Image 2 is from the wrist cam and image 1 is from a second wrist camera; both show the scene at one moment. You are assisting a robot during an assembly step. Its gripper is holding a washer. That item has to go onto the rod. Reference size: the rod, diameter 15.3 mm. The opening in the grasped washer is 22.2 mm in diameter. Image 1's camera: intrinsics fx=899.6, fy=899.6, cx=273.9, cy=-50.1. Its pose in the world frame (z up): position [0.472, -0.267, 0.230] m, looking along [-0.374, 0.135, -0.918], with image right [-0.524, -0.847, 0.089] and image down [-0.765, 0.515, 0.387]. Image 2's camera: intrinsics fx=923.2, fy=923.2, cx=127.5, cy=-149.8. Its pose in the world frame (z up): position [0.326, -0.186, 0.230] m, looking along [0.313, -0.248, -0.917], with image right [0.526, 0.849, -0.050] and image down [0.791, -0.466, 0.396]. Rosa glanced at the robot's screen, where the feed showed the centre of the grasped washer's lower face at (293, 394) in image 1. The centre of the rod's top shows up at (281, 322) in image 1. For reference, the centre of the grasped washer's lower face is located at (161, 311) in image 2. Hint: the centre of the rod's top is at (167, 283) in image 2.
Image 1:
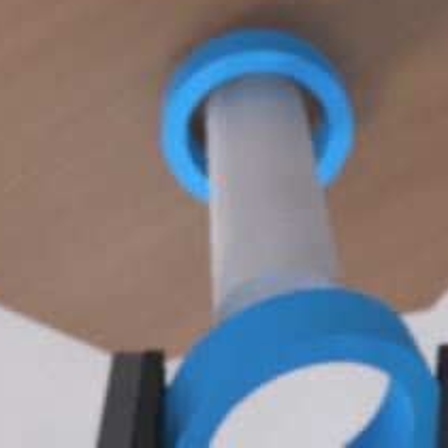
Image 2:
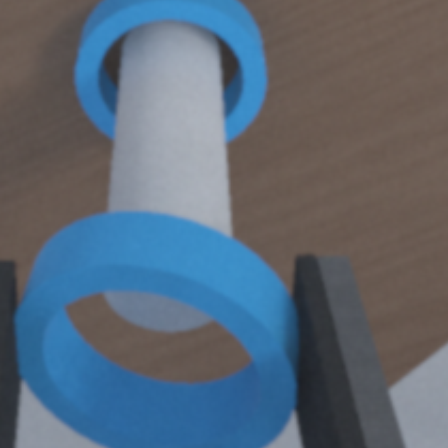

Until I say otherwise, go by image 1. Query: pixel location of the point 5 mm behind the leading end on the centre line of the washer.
(306, 432)

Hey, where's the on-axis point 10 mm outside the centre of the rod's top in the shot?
(291, 395)

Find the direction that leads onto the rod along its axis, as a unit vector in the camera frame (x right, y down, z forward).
[-0.09, -0.39, 0.92]

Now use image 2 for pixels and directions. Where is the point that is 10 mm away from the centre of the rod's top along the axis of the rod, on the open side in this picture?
(166, 362)

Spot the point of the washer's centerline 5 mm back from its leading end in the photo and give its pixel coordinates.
(152, 353)

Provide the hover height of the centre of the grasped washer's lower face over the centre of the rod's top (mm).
6.8 mm

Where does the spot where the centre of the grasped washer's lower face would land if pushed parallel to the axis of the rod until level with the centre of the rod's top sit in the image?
(162, 260)

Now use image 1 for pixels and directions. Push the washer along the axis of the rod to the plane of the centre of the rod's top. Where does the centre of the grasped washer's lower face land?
(287, 345)

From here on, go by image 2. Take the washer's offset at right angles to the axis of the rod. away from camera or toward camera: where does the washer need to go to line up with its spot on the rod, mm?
away from camera, 3.6 mm

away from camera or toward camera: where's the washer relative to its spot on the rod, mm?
toward camera, 3.6 mm

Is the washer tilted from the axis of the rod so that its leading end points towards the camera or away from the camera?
Towards

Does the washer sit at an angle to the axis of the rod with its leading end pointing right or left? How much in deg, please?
Right, 9.3°

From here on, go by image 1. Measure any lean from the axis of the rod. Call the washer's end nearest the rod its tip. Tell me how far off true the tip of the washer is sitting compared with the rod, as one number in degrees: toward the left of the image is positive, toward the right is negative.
9.5°

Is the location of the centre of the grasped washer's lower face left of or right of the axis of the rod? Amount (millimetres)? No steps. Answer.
Right, 0.3 mm
